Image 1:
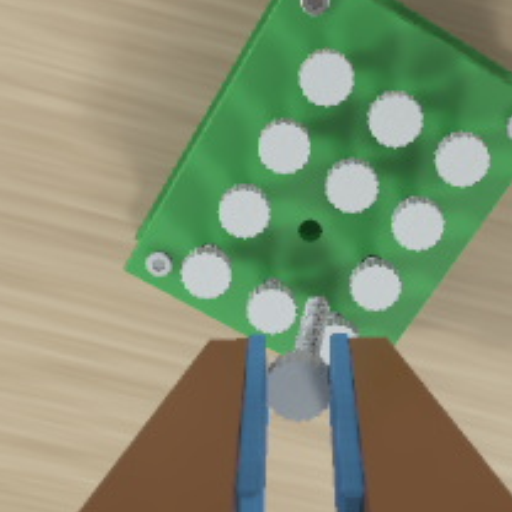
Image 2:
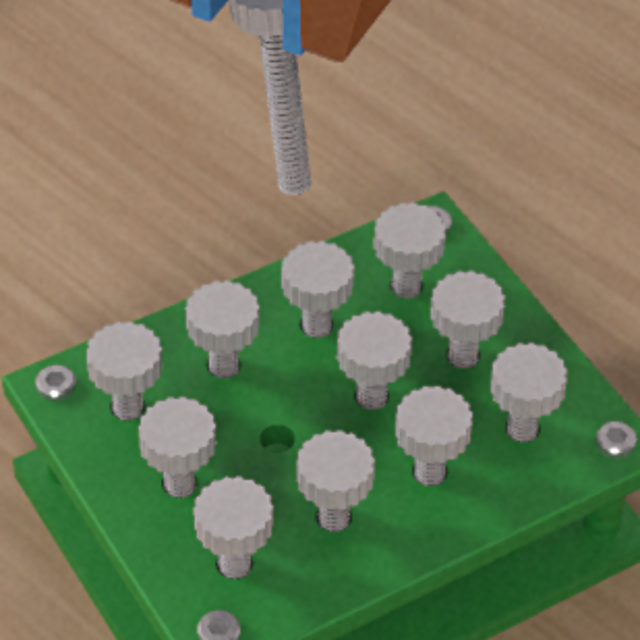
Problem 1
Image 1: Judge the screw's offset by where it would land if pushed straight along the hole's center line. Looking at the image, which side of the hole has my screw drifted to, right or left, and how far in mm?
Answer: Right, 0.7 mm

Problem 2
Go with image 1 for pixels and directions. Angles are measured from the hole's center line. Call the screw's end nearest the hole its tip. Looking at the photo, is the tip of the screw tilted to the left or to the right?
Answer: To the right.

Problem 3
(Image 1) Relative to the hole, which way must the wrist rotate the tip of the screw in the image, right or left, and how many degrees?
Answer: Left, 6 degrees

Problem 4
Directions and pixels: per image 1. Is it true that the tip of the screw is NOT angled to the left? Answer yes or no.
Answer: yes

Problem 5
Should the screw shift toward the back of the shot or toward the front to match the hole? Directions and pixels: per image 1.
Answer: Toward the back
